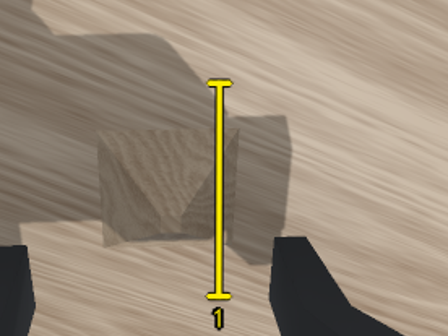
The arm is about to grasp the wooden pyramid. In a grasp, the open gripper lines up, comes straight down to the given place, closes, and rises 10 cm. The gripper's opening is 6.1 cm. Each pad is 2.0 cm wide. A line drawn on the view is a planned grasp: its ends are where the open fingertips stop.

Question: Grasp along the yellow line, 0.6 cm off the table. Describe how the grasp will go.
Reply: It slips out of the fingers as they lift.
